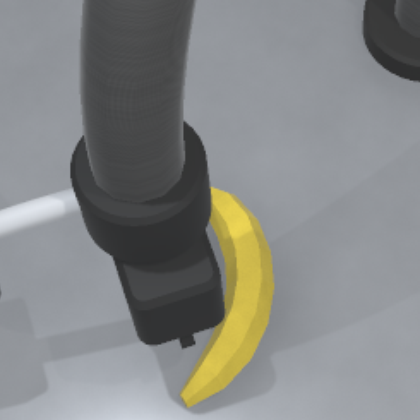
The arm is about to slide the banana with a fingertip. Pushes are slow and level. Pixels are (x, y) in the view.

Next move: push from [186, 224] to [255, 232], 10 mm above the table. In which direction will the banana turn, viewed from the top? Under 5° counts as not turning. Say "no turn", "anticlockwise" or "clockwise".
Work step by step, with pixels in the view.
In the view, it goes mostly right.
The center of mass is at [236, 287].
The push's line passes above the center of mass.
Pushing right, above the center of mass, turns it clockwise.
Answer: clockwise
